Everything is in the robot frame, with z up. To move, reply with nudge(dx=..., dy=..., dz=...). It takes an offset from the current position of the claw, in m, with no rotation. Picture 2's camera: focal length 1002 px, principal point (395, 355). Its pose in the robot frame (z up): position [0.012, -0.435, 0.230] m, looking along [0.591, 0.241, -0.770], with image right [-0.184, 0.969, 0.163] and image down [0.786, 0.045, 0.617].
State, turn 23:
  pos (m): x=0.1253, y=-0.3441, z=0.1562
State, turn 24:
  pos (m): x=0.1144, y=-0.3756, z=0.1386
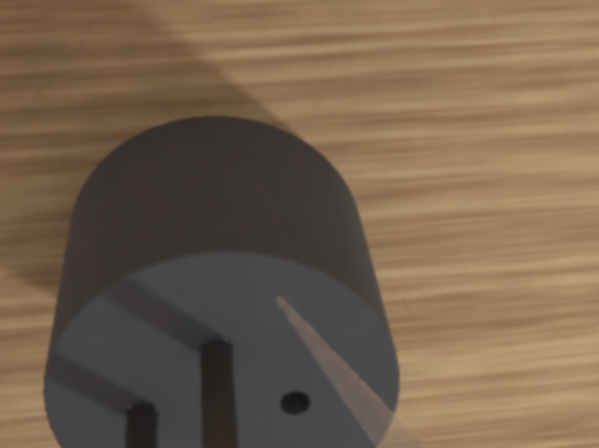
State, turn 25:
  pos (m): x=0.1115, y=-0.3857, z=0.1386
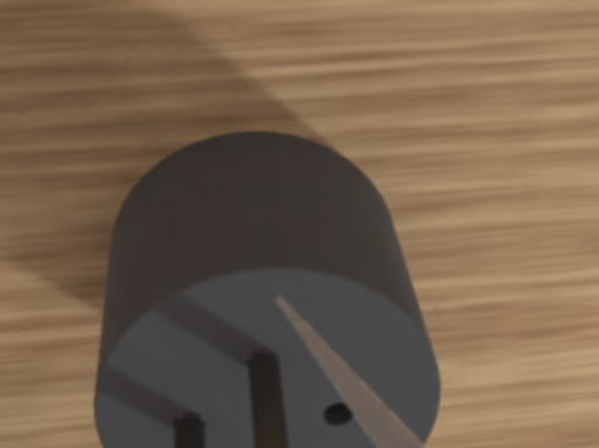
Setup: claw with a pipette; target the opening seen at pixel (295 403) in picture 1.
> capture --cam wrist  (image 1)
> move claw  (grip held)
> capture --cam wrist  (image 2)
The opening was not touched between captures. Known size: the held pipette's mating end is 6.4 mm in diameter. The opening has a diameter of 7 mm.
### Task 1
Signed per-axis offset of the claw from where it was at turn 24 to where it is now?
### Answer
x=-0.0029, y=-0.0101, z=0.0000

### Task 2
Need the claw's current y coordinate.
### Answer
-0.3857
